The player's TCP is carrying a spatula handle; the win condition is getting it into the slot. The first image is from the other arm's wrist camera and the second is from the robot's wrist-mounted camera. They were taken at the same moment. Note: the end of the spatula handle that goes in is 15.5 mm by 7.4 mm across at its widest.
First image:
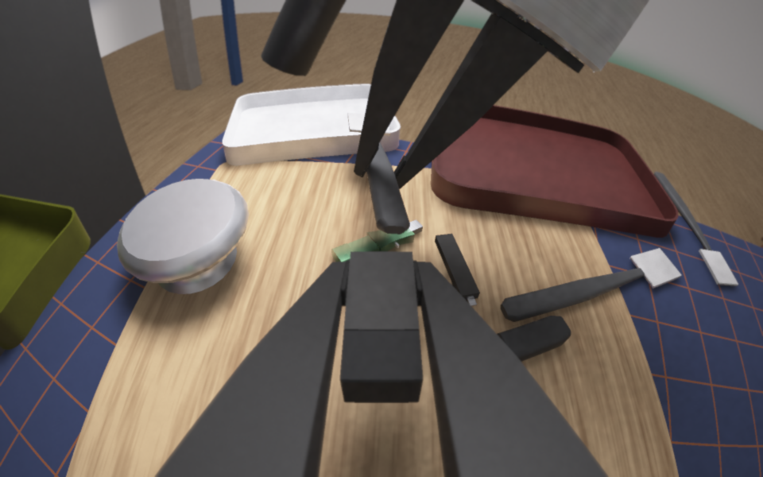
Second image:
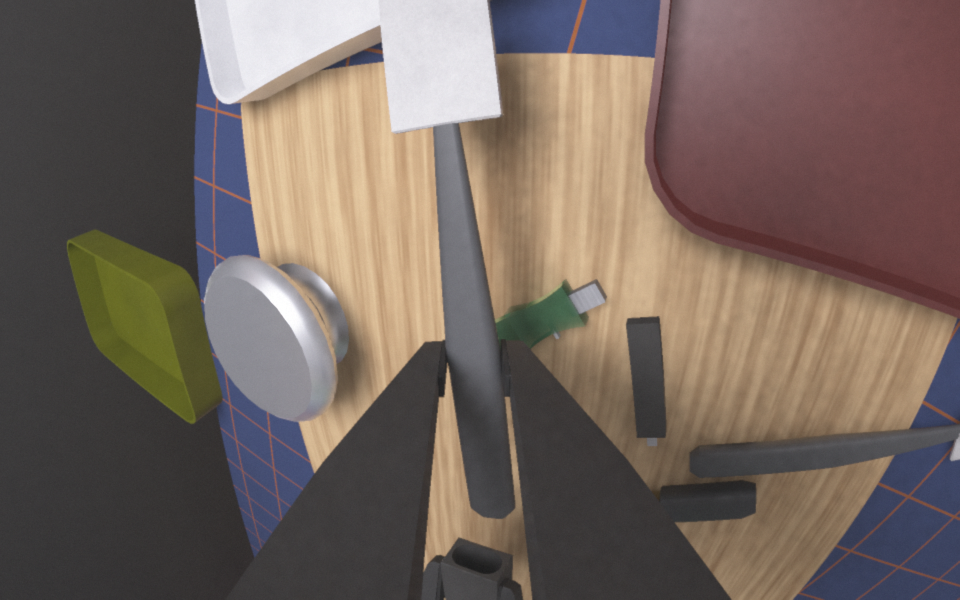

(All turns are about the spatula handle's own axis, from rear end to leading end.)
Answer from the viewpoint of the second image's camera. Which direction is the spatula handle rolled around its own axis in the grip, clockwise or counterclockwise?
Clockwise
